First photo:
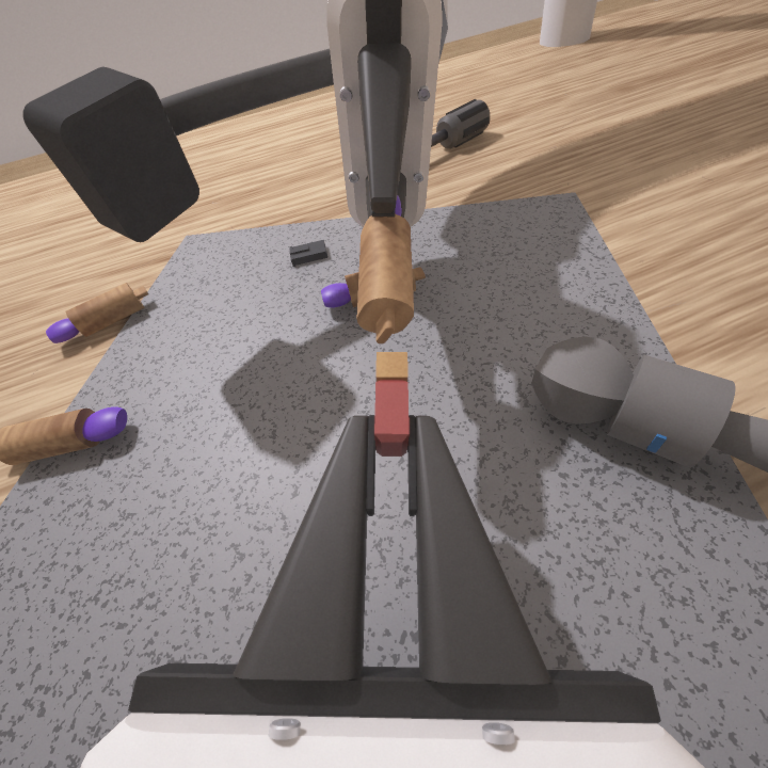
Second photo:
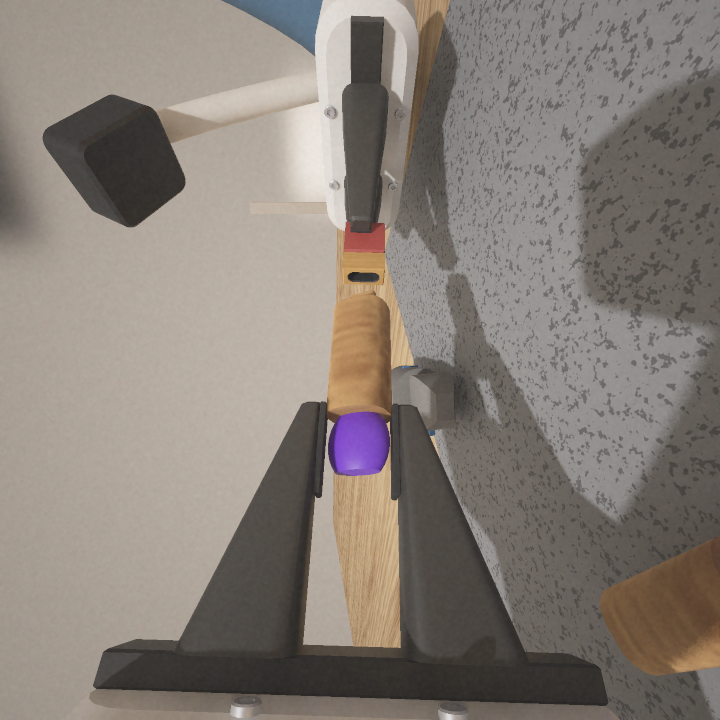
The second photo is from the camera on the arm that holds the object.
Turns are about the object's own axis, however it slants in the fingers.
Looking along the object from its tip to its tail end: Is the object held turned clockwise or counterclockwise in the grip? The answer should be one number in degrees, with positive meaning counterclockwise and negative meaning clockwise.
-24.6
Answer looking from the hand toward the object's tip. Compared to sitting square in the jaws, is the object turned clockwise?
No
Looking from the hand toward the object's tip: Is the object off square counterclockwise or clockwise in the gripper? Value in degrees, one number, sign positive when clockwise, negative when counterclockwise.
-24.6
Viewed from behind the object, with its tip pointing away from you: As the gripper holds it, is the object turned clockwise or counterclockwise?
Counterclockwise
